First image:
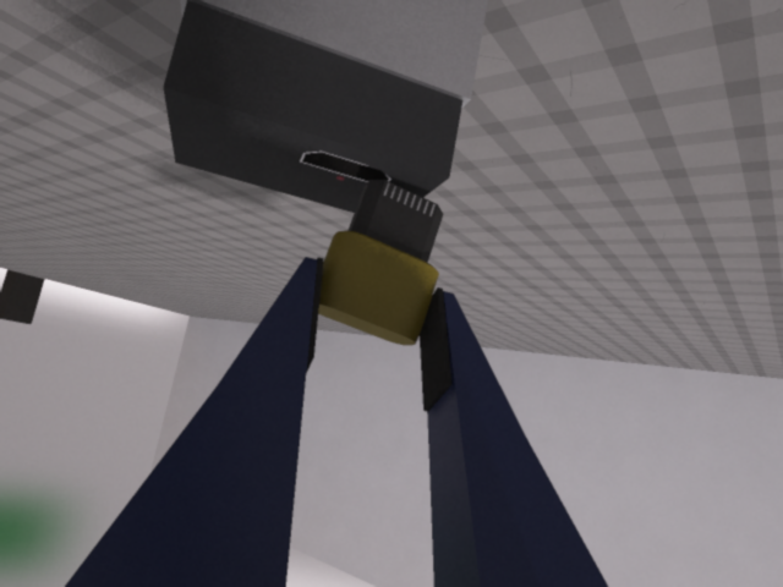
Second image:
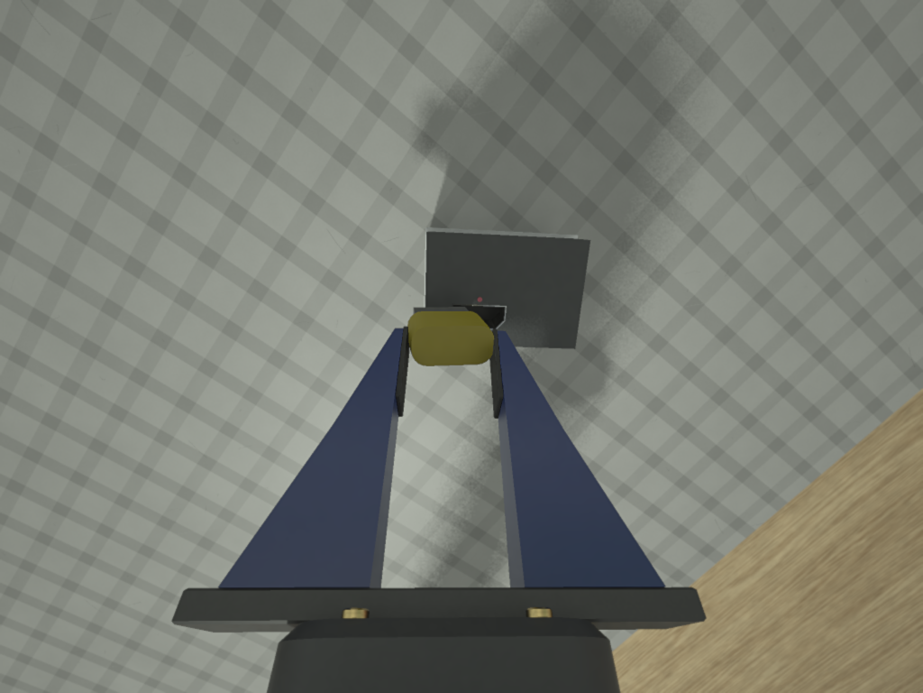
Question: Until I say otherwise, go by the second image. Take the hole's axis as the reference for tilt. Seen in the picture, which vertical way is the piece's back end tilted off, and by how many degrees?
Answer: Down, 2°
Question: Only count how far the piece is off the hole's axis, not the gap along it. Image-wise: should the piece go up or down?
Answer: Down
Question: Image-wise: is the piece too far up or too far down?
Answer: Too far up
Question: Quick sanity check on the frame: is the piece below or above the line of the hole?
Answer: Above
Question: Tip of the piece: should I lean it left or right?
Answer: Right.
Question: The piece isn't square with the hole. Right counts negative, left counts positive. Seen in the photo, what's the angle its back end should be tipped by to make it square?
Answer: 9°
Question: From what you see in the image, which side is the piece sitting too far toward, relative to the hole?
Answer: The left
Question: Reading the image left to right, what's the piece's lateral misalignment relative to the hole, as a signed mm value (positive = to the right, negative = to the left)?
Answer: -16.7 mm
